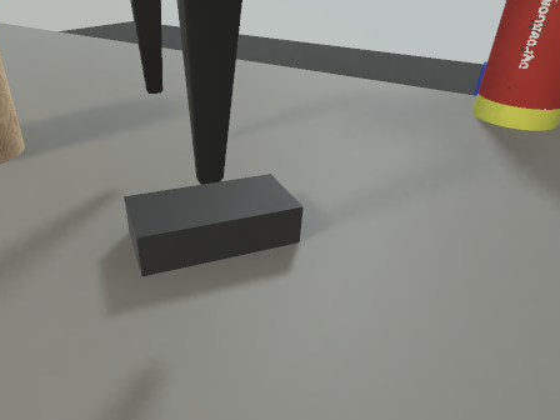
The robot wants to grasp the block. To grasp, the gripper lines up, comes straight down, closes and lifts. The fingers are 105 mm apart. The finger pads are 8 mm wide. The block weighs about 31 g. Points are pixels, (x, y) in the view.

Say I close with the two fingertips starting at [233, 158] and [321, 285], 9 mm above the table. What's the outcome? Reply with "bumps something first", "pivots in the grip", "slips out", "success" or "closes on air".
success
